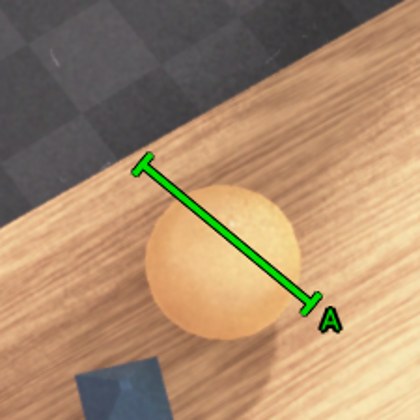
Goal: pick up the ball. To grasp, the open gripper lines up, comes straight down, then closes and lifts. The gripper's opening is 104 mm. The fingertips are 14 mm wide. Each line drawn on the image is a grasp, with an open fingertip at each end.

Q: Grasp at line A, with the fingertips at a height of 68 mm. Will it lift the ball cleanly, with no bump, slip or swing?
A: No.
